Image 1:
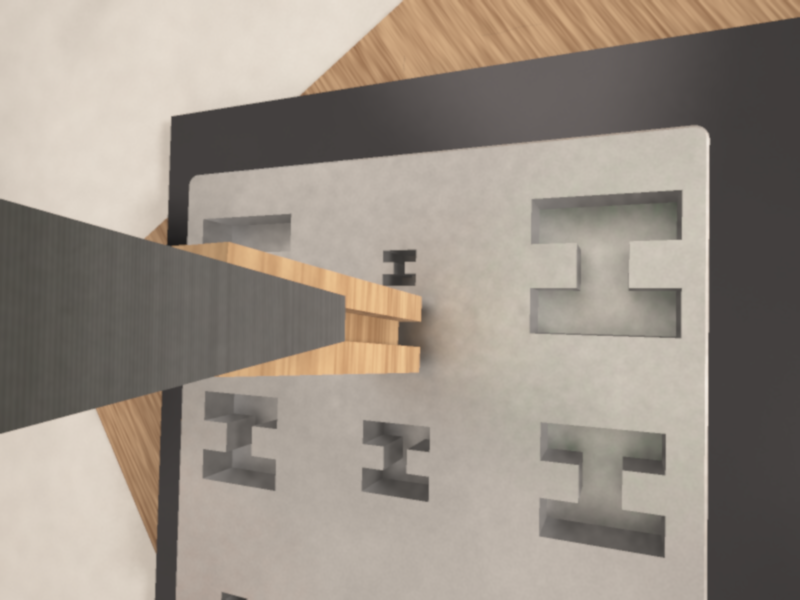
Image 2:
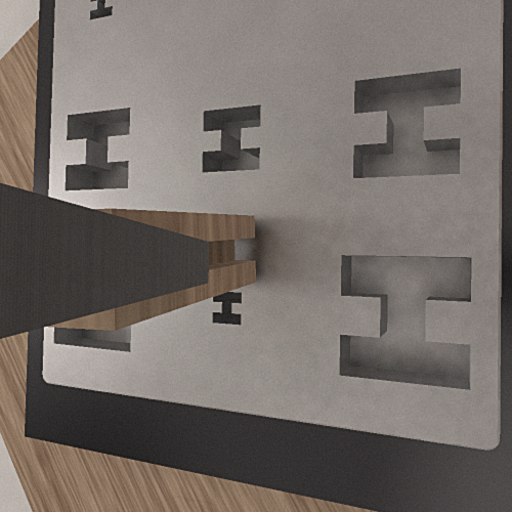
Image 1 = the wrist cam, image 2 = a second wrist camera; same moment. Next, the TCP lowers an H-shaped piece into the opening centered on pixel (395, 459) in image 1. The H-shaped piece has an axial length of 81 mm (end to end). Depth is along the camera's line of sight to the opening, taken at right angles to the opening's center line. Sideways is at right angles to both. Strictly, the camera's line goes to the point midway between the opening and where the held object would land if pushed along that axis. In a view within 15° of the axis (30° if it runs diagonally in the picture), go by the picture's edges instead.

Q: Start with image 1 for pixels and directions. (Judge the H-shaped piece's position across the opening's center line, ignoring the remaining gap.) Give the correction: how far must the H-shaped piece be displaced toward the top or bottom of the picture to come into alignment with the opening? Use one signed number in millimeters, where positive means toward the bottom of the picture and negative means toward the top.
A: +37.7 mm
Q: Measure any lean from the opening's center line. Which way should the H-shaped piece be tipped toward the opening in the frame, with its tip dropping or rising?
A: rising
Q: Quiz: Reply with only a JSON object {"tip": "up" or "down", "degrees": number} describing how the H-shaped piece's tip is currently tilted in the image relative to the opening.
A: {"tip": "down", "degrees": 5}
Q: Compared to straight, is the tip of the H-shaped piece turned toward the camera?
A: Yes
